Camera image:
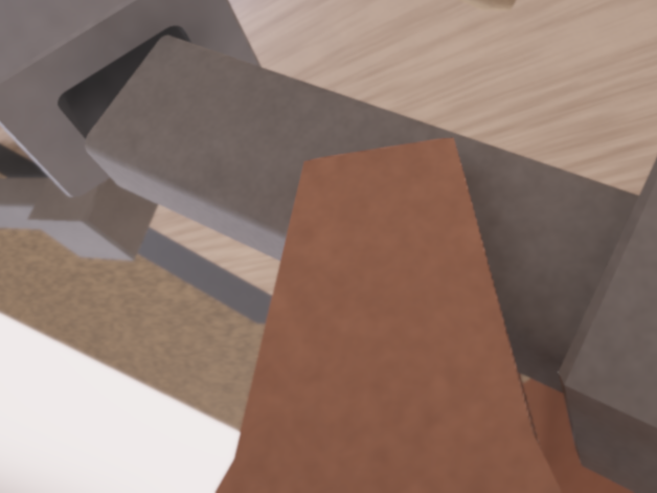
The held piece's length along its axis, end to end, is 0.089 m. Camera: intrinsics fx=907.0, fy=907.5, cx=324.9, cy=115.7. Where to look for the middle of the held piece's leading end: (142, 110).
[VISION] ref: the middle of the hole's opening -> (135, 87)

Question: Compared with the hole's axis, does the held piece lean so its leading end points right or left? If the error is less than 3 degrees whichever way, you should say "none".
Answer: Left
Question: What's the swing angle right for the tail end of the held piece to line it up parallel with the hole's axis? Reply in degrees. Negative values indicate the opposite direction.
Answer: -27
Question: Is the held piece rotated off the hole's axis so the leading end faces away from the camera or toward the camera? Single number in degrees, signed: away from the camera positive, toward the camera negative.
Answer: 3
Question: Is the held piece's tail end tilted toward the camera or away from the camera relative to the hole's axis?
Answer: Toward
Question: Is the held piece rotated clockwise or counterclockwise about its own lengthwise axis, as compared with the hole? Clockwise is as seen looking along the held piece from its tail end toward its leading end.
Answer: Counterclockwise
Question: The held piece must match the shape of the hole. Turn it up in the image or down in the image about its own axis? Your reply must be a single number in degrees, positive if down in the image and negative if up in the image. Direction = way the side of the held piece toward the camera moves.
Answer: -2
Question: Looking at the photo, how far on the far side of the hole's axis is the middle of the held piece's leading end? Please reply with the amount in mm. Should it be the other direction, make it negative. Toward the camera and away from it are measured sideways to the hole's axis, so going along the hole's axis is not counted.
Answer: 0.1
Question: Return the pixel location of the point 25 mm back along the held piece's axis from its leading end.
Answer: (301, 174)
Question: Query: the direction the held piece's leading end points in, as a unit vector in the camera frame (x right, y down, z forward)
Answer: [-0.82, -0.29, 0.49]
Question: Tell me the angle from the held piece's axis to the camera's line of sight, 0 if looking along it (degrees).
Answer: 50
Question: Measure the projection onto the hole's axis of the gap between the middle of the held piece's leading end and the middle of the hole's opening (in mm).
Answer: 4.2
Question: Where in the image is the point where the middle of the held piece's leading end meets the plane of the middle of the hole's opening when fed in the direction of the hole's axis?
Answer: (130, 90)
